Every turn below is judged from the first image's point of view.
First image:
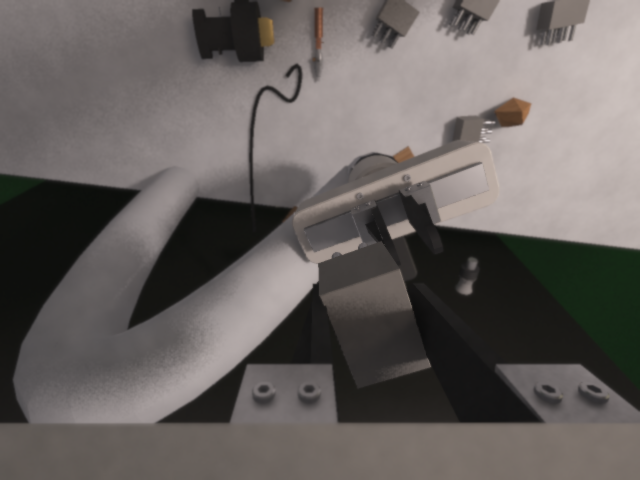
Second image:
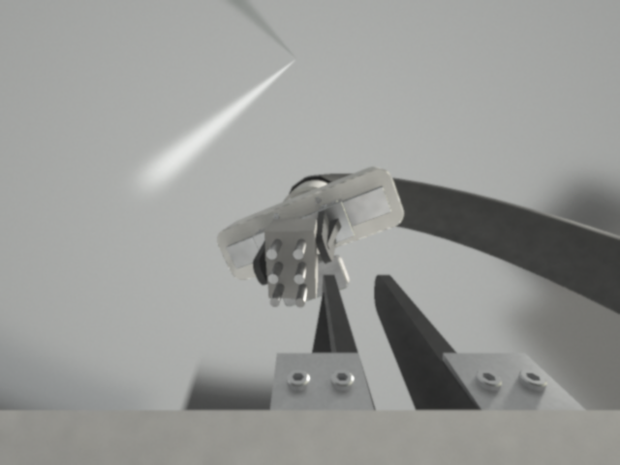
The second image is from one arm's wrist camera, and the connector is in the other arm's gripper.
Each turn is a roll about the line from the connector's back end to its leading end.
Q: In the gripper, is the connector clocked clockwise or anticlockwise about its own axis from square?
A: Anticlockwise
